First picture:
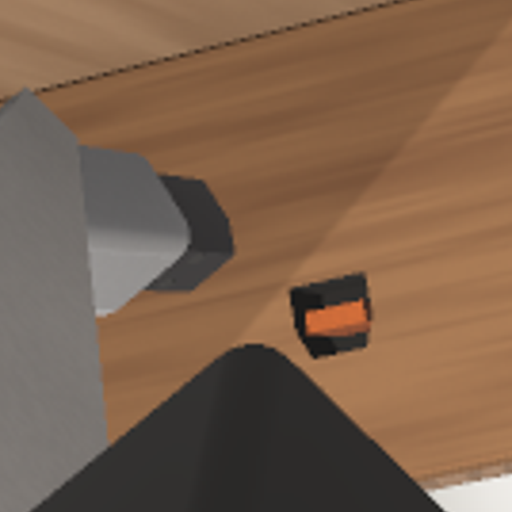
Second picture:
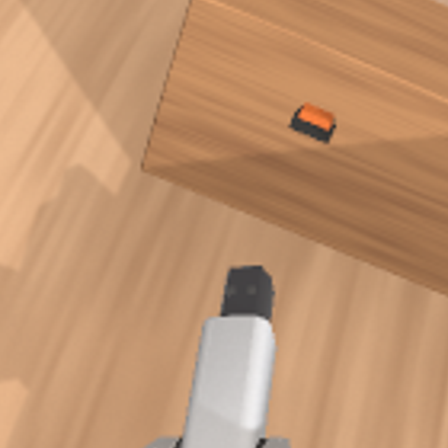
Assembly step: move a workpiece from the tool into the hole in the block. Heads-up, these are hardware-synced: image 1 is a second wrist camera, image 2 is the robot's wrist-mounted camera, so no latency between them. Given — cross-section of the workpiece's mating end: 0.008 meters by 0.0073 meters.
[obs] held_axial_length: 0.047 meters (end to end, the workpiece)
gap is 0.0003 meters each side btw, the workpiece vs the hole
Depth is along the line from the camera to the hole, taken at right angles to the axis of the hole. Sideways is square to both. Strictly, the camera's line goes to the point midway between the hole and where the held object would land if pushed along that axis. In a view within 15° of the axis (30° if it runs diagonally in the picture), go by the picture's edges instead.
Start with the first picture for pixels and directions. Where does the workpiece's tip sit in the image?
(193, 240)

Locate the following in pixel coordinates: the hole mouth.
(333, 316)

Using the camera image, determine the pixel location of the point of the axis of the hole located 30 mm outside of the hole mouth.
(237, 303)

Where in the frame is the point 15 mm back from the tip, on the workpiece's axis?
(102, 232)

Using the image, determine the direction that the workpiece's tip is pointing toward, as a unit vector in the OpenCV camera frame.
[0.38, 0.12, 0.92]

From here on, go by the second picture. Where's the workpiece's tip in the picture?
(249, 279)

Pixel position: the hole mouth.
(314, 122)

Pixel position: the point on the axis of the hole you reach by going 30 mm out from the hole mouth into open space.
(271, 224)

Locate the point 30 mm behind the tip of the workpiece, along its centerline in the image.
(226, 424)

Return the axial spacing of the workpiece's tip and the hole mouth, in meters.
0.0391 m

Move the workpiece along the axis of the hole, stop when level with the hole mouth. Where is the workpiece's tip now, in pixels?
(306, 140)

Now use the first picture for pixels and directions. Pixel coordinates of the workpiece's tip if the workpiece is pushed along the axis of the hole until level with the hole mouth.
(323, 267)

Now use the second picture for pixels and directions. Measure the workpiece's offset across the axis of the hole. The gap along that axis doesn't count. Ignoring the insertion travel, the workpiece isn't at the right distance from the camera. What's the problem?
It's too far from the camera.

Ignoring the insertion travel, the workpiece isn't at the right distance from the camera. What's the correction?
Bring it closer to the camera.

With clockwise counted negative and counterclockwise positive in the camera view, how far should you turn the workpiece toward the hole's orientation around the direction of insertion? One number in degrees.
-24°

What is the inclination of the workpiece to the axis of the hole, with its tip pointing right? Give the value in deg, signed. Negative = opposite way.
-9
